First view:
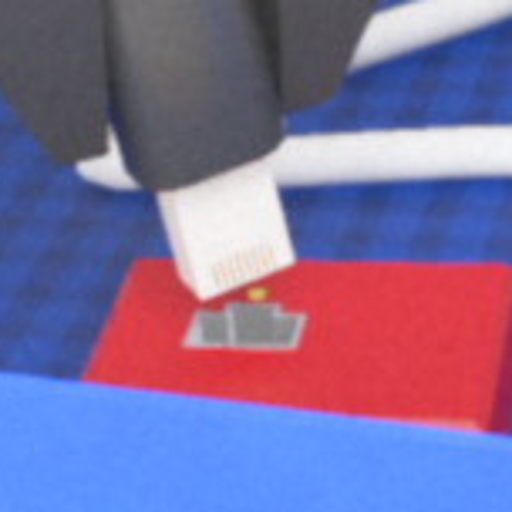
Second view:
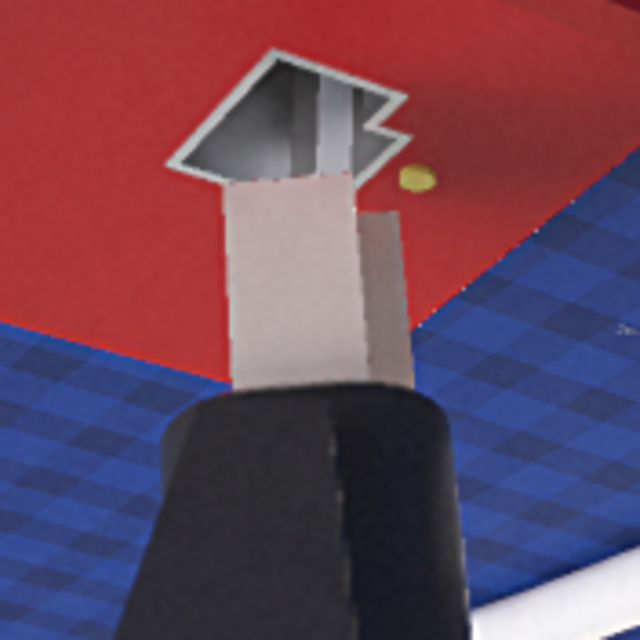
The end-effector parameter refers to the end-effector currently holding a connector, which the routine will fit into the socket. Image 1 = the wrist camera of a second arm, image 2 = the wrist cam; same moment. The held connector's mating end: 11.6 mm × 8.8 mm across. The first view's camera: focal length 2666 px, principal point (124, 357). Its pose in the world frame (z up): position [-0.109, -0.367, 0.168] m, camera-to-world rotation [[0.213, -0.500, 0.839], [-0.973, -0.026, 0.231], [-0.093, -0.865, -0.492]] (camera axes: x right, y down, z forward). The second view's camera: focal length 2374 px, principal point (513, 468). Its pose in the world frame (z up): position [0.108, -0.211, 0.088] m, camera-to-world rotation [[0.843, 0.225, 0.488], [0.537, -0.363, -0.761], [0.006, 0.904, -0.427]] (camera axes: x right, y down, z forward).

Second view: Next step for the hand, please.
Swing the connector's rear end 5° left and 9° away from the camera, pivoting on its leading end. Twist it 32° clockwise, as seen from its rear end. Move the connector 1 mm left. Then guide it straight in.
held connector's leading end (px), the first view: (237, 272)
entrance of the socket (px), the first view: (244, 330)
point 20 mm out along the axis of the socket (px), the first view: (232, 176)
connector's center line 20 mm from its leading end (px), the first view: (195, 116)
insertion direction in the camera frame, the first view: [0.09, 0.87, 0.49]
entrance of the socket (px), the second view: (283, 130)
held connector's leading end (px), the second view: (296, 245)
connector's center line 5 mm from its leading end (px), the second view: (301, 320)
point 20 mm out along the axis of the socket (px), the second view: (269, 462)
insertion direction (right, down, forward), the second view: [-0.01, -0.90, 0.43]
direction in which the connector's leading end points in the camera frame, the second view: [-0.10, -0.83, 0.55]
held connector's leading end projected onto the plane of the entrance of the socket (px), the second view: (301, 131)
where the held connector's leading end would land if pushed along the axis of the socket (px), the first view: (242, 327)

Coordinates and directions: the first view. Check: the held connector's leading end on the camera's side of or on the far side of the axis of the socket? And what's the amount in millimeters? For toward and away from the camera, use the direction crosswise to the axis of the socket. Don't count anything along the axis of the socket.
1 mm to the far side

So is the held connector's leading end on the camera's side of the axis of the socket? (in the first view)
no
